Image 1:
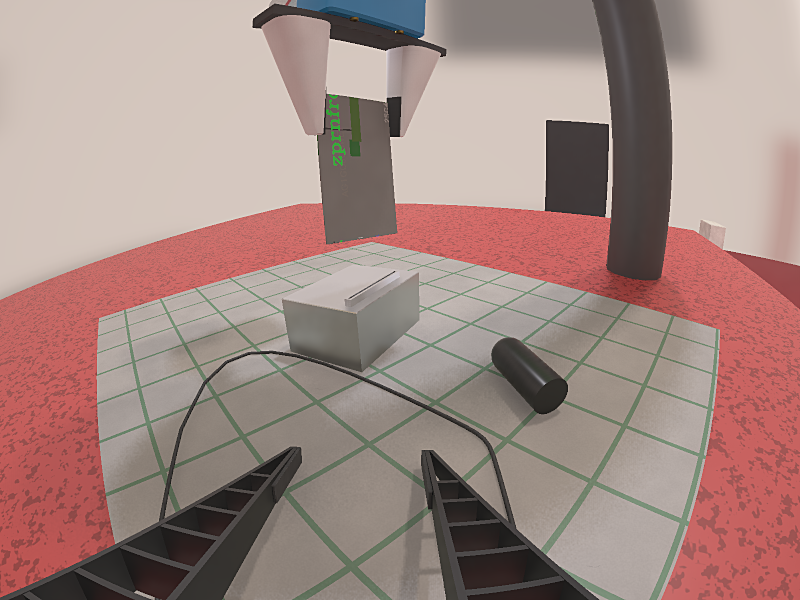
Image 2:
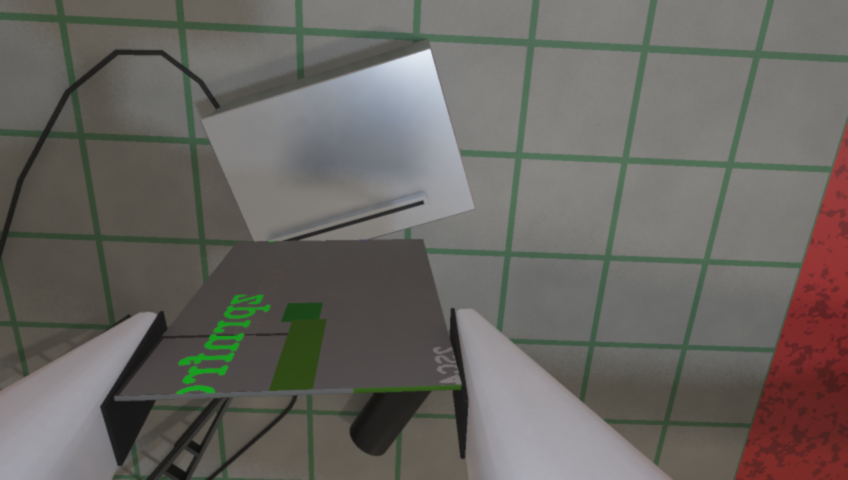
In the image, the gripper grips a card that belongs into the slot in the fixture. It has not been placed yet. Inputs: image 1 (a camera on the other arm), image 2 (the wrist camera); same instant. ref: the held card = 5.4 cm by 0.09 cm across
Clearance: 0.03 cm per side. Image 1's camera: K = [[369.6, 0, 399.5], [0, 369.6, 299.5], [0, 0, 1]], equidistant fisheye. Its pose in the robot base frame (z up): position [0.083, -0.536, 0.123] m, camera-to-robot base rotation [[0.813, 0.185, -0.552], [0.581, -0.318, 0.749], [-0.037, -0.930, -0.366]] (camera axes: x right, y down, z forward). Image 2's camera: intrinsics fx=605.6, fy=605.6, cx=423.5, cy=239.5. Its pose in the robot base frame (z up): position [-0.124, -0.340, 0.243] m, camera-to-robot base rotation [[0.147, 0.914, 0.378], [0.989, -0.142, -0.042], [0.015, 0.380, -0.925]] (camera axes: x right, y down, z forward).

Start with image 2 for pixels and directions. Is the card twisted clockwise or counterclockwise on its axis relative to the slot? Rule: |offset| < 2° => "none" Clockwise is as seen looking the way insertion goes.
Clockwise
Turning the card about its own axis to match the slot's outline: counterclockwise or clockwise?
Counterclockwise
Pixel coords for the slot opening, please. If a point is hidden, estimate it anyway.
(346, 224)
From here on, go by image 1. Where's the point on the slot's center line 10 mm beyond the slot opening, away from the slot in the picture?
(373, 267)
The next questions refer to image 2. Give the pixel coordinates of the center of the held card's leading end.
(331, 241)
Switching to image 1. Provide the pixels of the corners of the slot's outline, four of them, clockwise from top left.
(348, 297), (394, 271), (396, 271), (350, 298)
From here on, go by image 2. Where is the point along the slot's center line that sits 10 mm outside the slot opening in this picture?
(343, 235)
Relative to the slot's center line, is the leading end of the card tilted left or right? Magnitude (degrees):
Left, 1°
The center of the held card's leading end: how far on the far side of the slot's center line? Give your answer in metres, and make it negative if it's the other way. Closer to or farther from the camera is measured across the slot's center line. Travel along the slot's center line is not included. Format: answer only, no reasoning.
-0.0044
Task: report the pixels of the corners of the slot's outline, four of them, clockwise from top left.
(272, 243), (420, 200), (422, 204), (274, 247)
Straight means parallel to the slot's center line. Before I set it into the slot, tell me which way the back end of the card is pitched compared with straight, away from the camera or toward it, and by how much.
Toward the camera by 7°
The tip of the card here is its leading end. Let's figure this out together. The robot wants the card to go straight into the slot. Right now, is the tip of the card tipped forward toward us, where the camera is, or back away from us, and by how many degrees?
Back away from us, 7 degrees.
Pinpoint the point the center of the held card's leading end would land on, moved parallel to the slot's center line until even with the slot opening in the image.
(341, 210)
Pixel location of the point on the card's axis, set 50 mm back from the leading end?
(314, 306)
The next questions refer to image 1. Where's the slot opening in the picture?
(374, 283)
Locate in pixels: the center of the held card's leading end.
(364, 238)
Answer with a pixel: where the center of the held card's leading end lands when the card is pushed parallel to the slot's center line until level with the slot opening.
(367, 282)
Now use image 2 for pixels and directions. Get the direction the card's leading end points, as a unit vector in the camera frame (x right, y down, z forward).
[-0.07, -0.28, 0.96]
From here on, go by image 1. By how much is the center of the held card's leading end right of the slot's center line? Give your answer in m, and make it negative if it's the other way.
-0.0044
